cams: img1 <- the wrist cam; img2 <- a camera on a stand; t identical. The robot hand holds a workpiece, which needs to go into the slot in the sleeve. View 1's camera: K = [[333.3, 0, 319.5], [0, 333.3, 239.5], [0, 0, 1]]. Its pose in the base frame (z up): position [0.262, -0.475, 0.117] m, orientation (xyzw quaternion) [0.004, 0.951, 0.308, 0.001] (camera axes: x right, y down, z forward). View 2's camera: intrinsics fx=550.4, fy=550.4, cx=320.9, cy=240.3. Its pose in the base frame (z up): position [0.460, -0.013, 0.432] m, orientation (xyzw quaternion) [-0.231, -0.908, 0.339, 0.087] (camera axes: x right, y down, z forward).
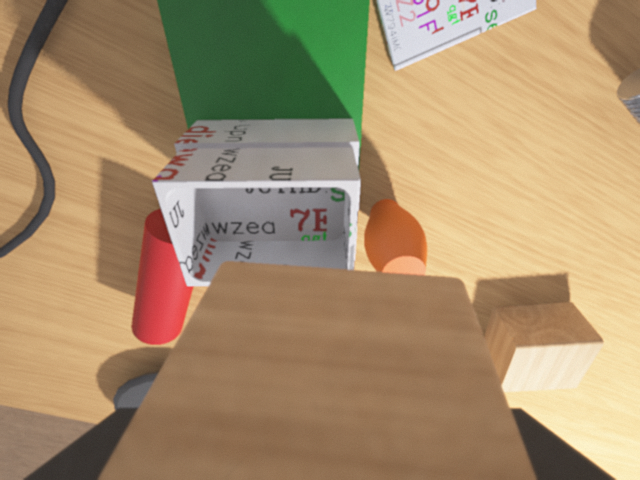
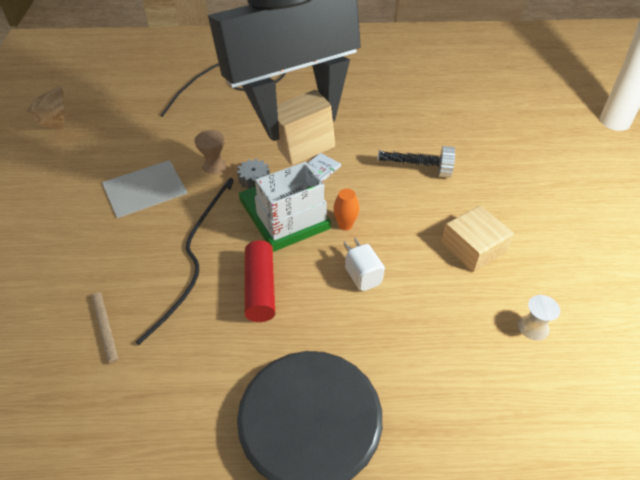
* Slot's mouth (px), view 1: (263, 239)
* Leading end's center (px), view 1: (336, 323)
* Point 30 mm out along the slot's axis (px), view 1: (247, 307)
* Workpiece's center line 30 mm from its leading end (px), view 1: (323, 464)
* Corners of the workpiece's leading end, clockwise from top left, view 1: (217, 259), (468, 277), (435, 376), (238, 356)
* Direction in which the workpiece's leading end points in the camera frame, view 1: [0.11, -0.56, 0.82]
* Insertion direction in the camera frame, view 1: [0.00, -0.59, 0.81]
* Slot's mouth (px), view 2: (289, 181)
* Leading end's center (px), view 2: (306, 146)
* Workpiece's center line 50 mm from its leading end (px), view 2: (299, 107)
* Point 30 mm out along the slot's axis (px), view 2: (288, 160)
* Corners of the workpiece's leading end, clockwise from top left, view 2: (277, 147), (321, 128), (336, 146), (291, 166)
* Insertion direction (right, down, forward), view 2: [0.00, 0.66, 0.76]
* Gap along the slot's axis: 37.4 mm
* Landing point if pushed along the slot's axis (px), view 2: (307, 173)
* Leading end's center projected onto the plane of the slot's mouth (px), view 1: (331, 233)
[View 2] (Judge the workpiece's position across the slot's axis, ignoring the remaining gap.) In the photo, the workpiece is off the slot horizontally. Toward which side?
The right side
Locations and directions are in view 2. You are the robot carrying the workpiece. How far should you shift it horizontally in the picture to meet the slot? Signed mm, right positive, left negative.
-19.4 mm
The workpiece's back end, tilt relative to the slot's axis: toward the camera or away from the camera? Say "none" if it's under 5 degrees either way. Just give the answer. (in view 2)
none
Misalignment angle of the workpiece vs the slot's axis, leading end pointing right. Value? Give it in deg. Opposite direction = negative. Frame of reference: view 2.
+6
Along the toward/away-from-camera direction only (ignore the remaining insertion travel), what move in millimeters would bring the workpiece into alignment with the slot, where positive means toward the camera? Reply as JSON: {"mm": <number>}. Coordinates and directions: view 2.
{"mm": 11.8}
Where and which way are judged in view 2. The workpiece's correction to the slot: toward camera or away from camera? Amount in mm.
Toward camera, 11.8 mm.
